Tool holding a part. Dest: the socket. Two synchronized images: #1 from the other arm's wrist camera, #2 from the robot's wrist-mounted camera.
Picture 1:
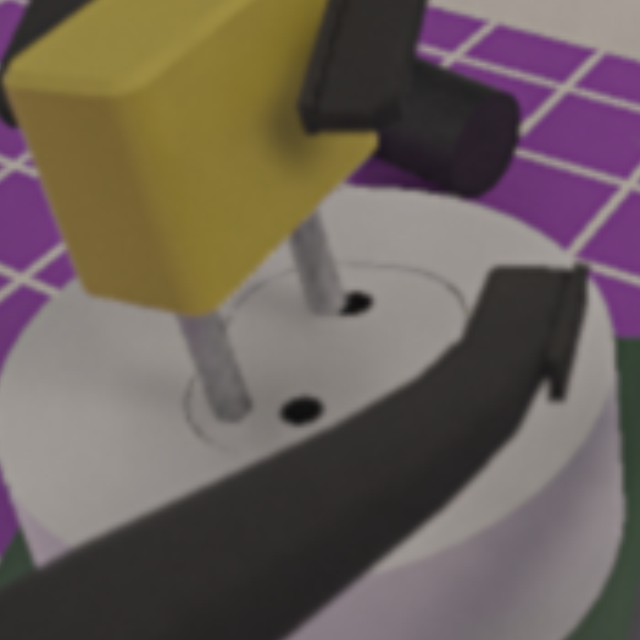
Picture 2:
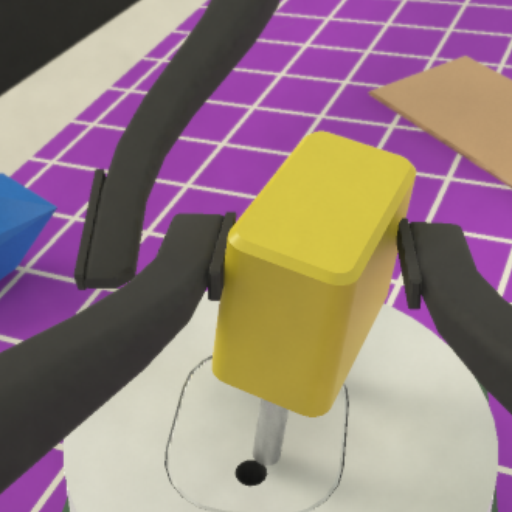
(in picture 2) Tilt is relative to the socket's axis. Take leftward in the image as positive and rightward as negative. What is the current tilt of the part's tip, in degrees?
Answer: 7°
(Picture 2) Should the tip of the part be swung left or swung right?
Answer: It should be swung right.
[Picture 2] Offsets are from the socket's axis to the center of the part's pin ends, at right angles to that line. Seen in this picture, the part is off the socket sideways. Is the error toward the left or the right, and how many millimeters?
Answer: Toward the right, 5 mm
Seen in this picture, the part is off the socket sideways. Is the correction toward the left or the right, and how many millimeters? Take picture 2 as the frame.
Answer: Toward the left, 5 mm
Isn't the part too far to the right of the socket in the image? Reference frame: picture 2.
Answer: Yes
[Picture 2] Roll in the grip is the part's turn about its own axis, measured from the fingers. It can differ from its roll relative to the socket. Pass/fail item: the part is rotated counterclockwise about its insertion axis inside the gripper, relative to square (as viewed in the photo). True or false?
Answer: False
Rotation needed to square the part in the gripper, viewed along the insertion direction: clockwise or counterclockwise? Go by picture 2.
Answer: Counterclockwise
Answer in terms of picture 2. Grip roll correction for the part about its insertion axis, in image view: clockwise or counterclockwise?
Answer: counterclockwise
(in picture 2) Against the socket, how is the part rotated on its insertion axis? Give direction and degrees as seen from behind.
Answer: Clockwise 16°
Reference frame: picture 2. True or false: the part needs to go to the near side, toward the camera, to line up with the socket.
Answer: True
